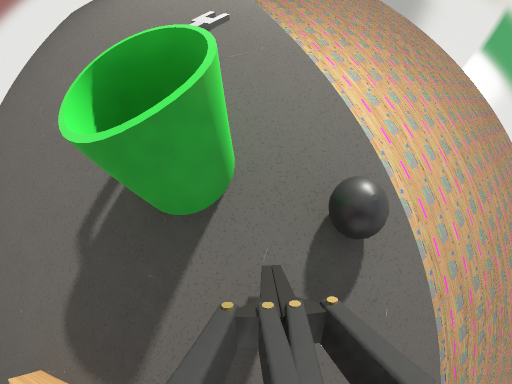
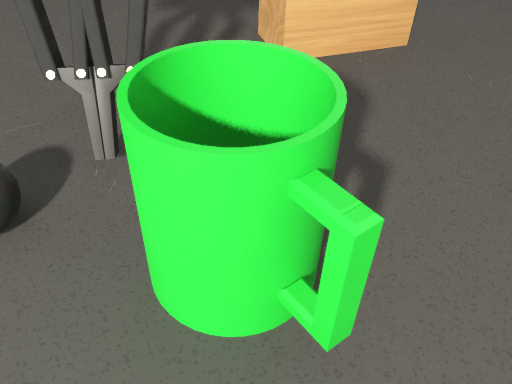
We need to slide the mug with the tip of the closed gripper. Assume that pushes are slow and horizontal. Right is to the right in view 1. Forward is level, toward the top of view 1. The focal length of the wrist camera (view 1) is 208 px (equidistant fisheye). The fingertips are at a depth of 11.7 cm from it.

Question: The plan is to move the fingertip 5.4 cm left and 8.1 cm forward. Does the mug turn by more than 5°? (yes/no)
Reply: yes

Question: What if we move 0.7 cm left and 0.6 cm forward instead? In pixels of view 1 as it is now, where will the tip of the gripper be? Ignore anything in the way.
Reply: (258, 268)
